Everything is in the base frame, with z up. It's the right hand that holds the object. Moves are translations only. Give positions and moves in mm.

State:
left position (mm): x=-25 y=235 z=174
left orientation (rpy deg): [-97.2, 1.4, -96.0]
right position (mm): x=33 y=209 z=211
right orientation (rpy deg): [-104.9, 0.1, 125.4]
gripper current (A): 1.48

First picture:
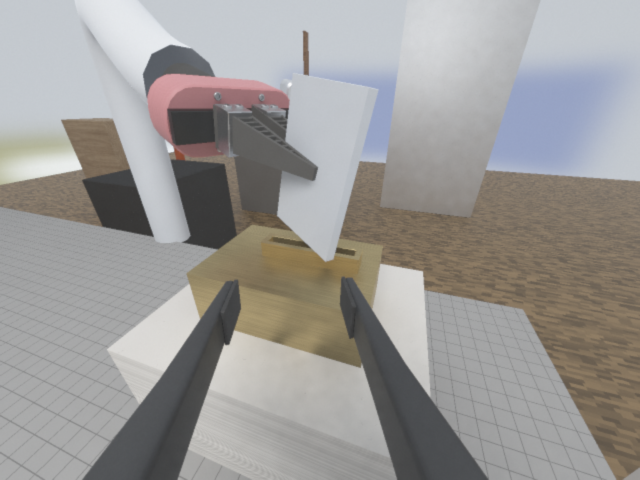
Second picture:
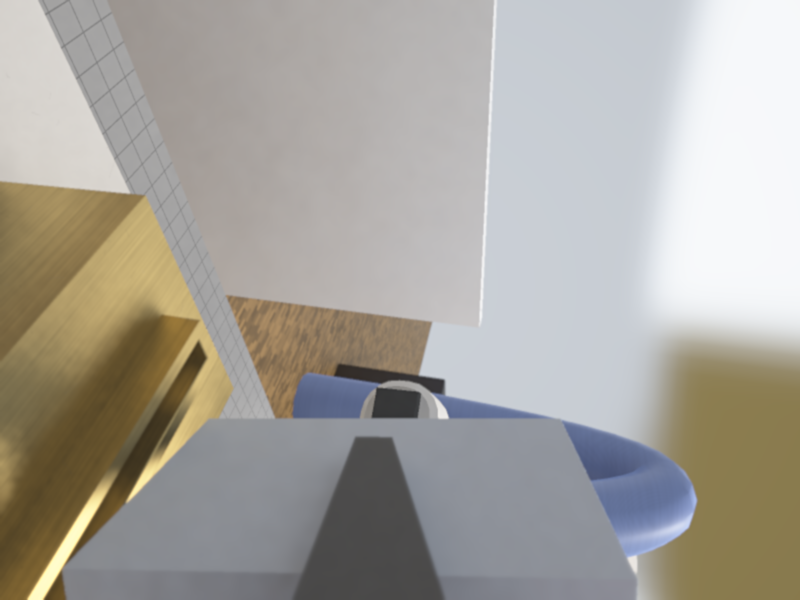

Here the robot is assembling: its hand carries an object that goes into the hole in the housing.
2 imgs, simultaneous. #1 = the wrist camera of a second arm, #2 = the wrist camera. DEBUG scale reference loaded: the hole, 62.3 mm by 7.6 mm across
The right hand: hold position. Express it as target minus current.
x=0 y=0 z=0
